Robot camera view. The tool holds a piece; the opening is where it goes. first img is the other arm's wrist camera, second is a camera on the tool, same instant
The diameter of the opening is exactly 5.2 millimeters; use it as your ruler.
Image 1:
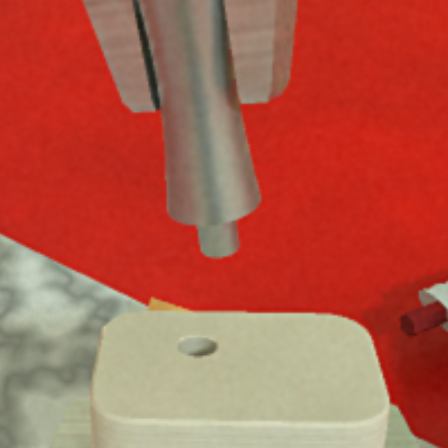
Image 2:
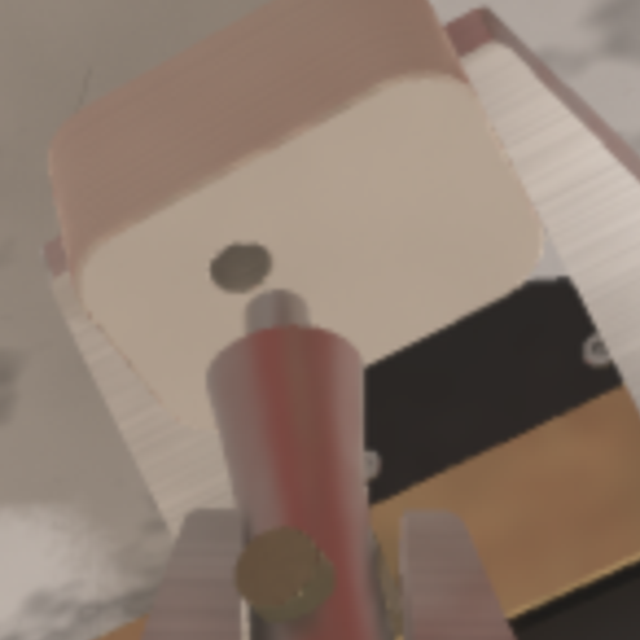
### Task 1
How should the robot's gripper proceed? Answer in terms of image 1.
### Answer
Tilt the piece's back end 9° right and 4° farther from the camera, pivoting on its leading end. Shift the piece 3 mm left and 5 mm closer to the camera. Then guide it straight in.
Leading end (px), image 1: (220, 248)
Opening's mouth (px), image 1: (197, 345)
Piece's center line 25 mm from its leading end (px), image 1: (192, 49)
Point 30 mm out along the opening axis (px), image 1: (202, 111)
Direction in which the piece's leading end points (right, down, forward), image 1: [0.15, 0.79, 0.59]
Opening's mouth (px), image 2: (240, 268)
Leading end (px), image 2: (275, 310)
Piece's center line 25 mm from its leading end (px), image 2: (314, 595)
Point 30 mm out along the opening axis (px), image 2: (327, 542)
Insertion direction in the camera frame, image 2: [-0.16, -0.71, 0.69]
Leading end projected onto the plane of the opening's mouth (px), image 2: (243, 215)
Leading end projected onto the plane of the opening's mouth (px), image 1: (217, 327)
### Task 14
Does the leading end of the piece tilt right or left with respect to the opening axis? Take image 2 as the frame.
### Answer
Right
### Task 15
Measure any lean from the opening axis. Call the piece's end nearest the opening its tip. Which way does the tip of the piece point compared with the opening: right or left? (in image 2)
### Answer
Right
